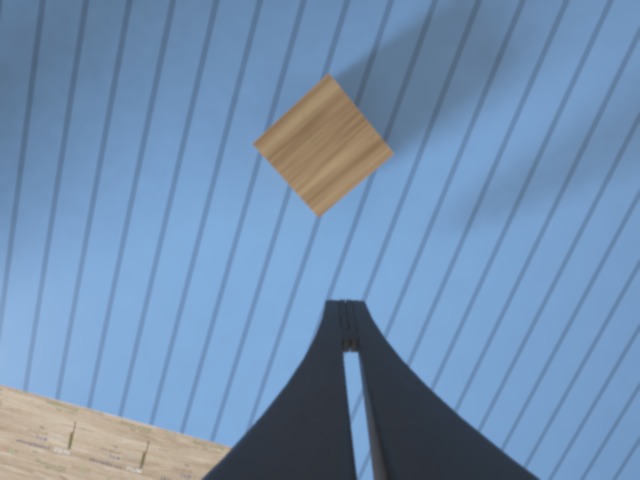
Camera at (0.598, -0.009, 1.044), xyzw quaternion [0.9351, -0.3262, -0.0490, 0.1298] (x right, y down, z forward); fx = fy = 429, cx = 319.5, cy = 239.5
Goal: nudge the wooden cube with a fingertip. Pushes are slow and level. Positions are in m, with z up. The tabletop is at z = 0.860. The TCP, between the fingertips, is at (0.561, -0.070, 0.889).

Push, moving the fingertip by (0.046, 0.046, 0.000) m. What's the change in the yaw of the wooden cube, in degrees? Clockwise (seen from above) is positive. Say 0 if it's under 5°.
-28
